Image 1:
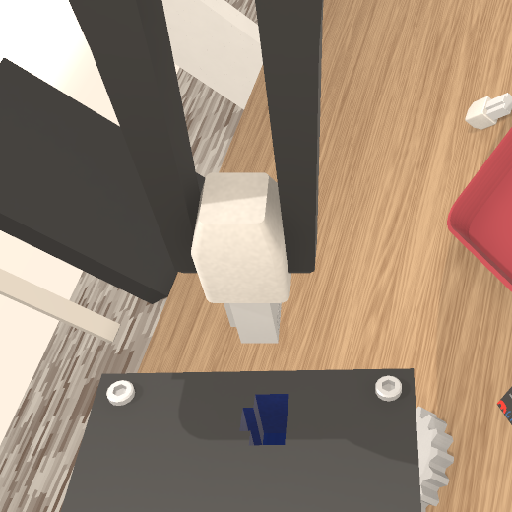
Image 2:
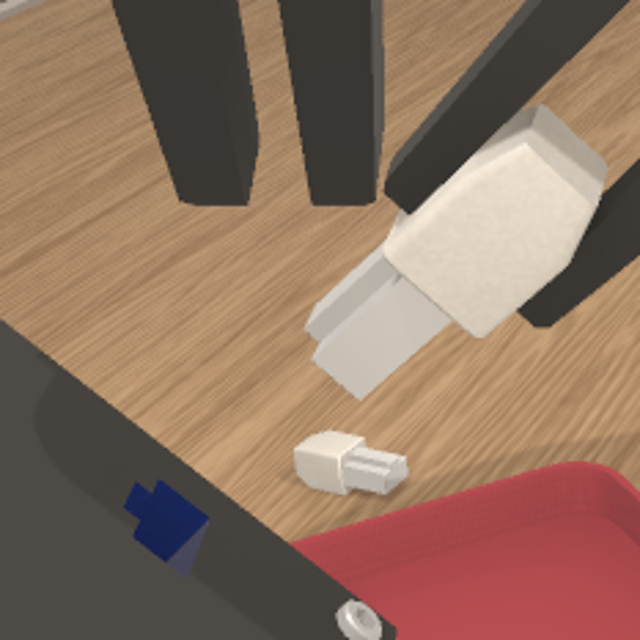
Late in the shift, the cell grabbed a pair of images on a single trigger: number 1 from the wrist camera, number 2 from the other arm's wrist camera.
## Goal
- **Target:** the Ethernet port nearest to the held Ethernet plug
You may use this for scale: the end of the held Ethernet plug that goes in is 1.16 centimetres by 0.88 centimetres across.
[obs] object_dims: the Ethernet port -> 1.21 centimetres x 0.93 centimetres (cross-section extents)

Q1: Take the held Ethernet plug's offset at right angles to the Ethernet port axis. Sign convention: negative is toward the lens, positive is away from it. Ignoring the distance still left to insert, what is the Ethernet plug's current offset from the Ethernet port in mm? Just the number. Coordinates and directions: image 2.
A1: 5.4
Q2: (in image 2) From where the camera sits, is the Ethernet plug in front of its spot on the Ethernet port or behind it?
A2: behind
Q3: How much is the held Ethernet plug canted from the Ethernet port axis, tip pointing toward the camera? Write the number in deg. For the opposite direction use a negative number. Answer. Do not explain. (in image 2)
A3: -9
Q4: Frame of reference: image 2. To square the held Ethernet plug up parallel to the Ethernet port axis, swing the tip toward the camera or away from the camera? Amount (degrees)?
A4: Toward, 9 degrees
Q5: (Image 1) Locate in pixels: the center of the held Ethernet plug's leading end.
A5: [262, 315]
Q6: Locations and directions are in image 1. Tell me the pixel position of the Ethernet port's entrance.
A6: [269, 418]
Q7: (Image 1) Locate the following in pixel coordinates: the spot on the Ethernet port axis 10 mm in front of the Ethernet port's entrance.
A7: [263, 390]
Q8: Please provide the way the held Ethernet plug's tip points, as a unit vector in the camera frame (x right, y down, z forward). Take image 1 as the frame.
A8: [0.00, 0.57, 0.82]
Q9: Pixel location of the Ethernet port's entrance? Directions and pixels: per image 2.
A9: [172, 527]
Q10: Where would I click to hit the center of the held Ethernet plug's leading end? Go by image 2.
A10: [348, 351]
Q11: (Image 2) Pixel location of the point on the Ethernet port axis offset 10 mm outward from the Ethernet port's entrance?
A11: [233, 466]
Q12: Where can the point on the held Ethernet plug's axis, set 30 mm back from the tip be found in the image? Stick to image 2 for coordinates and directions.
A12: [542, 177]
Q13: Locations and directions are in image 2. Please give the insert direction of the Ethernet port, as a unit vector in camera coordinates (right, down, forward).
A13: [-0.69, 0.68, 0.26]
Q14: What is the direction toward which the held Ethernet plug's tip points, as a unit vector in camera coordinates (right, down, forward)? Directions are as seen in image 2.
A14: [-0.69, 0.60, 0.41]
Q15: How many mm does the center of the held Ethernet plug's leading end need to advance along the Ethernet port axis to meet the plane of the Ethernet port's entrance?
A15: 25.8 mm
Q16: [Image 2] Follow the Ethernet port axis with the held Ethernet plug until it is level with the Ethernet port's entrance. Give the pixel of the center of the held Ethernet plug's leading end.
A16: [192, 509]
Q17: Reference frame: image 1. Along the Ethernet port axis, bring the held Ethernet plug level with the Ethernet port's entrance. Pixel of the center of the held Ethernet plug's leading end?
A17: [277, 397]
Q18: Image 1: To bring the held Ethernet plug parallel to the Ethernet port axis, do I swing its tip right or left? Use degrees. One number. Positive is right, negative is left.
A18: -2
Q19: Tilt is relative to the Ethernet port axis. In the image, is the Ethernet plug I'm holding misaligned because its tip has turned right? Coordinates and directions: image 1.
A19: Yes
